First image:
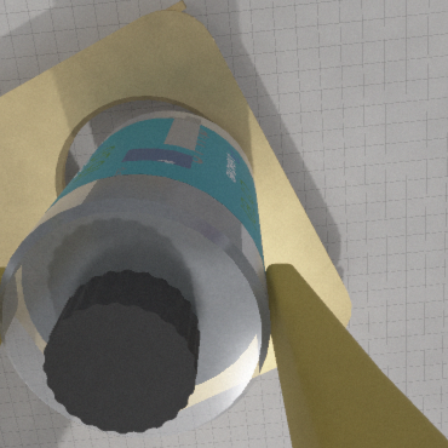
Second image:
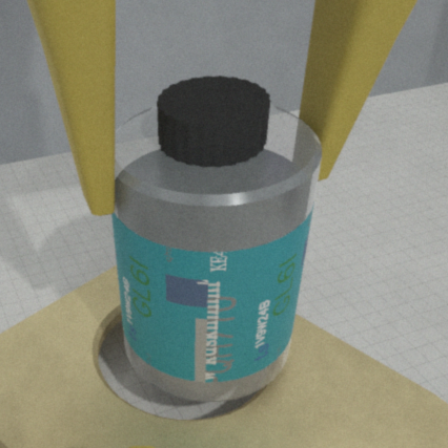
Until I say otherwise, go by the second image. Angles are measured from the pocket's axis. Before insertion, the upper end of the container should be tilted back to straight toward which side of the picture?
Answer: Right

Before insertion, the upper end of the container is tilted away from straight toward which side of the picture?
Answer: Left

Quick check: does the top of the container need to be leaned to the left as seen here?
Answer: No.

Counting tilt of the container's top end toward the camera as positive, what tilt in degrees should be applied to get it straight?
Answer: -2°

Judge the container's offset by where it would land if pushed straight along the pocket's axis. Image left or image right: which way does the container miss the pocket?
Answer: Image right

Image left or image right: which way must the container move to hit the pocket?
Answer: Image left

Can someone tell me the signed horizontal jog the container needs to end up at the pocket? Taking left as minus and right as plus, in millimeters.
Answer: -8.1 mm

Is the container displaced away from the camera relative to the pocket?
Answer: Yes

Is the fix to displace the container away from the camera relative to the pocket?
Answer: No

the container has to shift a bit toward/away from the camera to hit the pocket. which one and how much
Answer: toward, 2.8 mm
